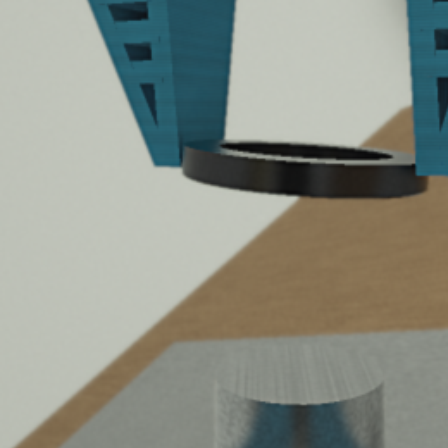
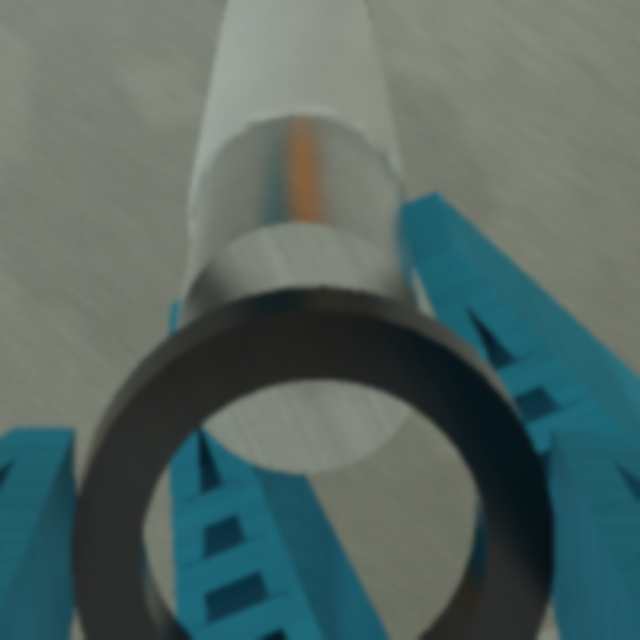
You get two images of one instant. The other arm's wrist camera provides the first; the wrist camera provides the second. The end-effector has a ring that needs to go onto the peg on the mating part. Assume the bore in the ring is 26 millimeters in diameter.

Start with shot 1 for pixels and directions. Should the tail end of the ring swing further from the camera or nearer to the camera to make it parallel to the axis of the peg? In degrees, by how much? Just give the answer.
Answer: further, 1°
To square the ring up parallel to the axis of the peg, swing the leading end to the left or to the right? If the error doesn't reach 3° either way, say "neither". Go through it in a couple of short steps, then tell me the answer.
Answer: Leading end at (304, 180)
10 mm back along its center line: (308, 113)
If it were straight, that would be at (304, 113)
The difference has a component of 4.4 px to the right
At about 6.65 px/mm, that's 4.4 / 6.65 = 0.7 mm
Its tail end leans asin(0.7 / 10) = 4° that way, so its leading end points to the left
=> right
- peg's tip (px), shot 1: (299, 370)
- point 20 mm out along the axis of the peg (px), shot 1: (299, 231)
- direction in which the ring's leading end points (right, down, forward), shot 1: [-0.06, 1.00, -0.05]
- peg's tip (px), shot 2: (300, 348)
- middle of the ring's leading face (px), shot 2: (310, 516)
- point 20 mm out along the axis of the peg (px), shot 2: (301, 467)
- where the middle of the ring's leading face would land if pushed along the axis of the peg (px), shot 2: (306, 341)
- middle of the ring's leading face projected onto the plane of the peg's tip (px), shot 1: (305, 370)
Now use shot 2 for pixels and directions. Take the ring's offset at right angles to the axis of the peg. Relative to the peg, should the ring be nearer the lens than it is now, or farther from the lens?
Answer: Farther
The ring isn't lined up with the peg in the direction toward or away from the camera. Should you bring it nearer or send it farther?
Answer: Farther
